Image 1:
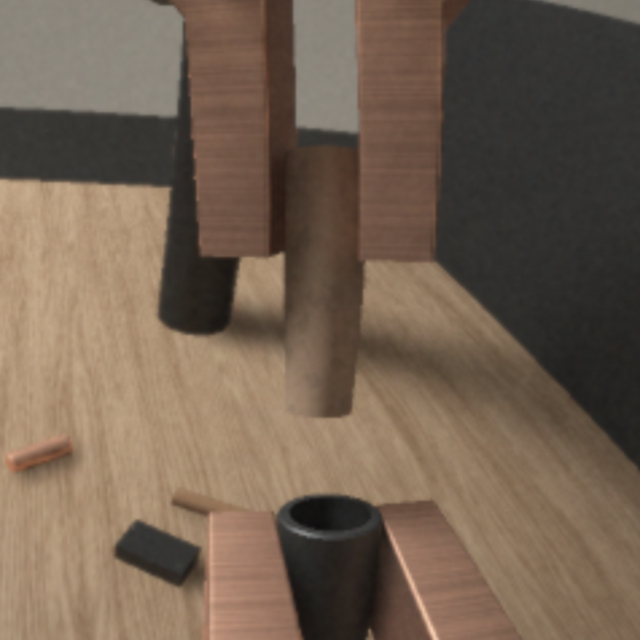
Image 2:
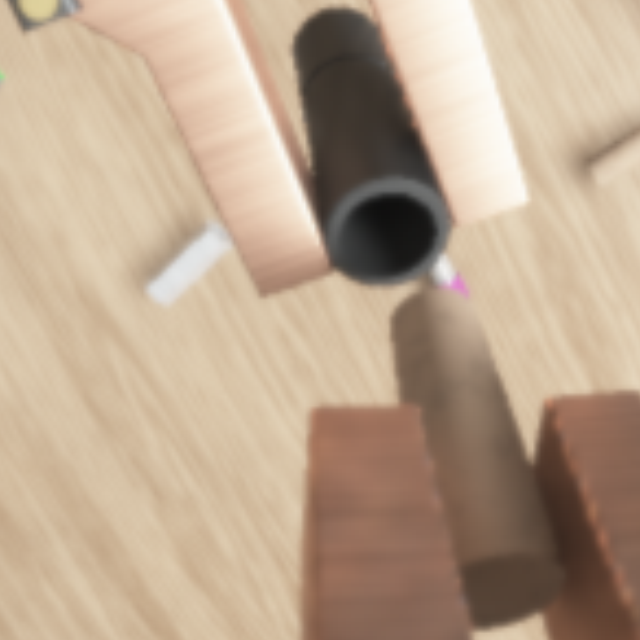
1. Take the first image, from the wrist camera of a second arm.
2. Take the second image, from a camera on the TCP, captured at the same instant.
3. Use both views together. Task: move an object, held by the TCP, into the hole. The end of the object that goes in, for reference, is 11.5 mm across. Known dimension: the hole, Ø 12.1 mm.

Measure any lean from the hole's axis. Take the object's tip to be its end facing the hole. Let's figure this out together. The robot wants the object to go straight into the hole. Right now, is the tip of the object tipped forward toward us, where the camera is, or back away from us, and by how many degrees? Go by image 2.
Forward toward us, 6.6 degrees.
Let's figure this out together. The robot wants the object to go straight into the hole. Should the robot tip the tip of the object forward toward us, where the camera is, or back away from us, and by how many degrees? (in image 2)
Back away from us, 6.6 degrees.
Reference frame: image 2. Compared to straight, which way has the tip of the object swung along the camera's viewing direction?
Toward the camera
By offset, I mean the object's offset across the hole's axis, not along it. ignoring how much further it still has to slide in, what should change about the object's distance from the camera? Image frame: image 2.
make it closer
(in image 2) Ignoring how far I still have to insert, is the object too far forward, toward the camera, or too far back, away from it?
It's too far back.
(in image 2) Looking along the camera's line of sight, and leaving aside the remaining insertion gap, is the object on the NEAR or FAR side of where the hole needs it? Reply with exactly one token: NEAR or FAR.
FAR
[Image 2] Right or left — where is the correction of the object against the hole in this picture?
Left
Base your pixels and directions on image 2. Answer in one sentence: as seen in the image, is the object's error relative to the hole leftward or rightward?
Its error is rightward.
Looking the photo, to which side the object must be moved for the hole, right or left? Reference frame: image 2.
Left
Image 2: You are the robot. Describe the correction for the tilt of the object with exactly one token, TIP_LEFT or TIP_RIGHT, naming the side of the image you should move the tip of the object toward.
TIP_LEFT
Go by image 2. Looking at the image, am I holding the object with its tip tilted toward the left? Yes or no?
No
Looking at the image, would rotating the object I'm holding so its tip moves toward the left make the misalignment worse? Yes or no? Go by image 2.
No
